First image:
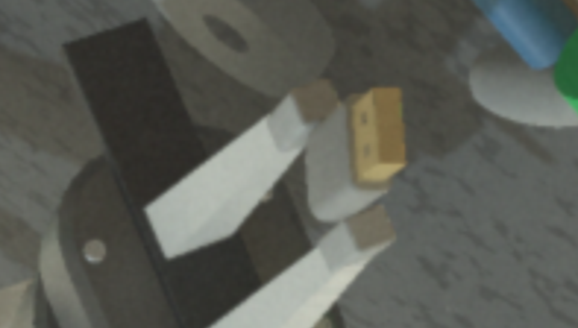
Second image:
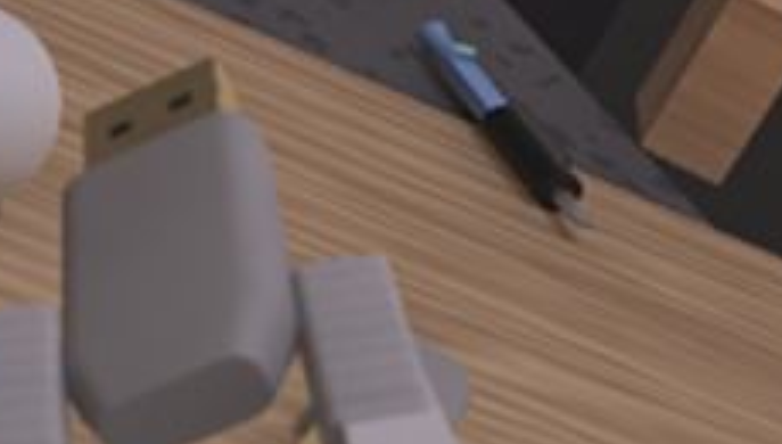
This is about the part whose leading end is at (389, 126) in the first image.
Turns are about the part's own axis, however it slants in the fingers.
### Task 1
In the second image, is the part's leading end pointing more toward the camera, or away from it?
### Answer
away
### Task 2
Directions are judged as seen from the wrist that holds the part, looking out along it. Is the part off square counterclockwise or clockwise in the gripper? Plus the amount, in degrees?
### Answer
counterclockwise, 19 deg
